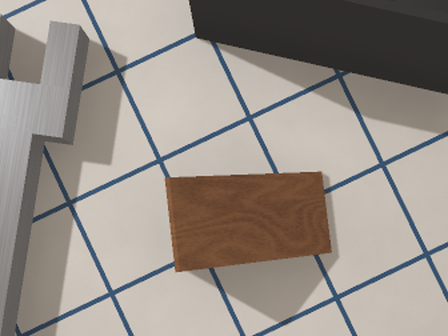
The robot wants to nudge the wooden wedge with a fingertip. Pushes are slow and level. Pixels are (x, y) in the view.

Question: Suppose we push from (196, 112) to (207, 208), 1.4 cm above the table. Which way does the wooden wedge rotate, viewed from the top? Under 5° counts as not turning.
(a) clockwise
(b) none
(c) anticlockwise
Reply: c

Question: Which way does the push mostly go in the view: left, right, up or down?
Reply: down
